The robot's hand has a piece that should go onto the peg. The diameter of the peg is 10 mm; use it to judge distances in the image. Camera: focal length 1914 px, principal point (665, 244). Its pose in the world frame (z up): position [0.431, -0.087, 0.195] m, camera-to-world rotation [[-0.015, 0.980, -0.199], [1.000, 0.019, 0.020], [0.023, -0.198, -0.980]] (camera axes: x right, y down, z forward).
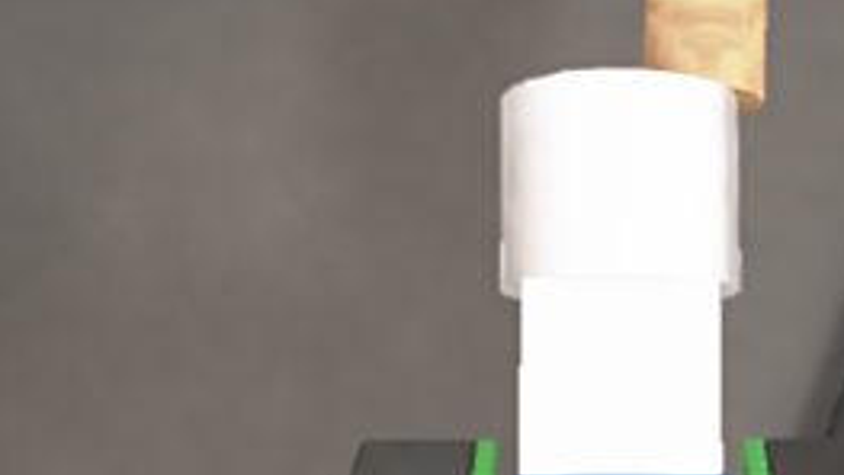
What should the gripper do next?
Swing the piece's back end 2° toward the viewer, pivoting on its leading end. Shift the piece 7.0 mm to the right and 3.0 mm away from the viewer. Then guide it straight on.
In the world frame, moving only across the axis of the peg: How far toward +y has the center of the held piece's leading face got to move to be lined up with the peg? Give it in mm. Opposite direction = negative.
+7.0
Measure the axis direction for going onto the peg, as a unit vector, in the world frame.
[-1.00, 0.00, 0.00]
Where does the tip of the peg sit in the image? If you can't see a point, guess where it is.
(704, 102)
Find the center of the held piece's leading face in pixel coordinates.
(619, 97)
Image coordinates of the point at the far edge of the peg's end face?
(703, 118)
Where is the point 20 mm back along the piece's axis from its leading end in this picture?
(620, 341)
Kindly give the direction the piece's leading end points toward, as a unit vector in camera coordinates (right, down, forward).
[-0.01, -0.99, 0.16]
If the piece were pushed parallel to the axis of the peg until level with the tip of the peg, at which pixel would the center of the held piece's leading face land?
(619, 91)
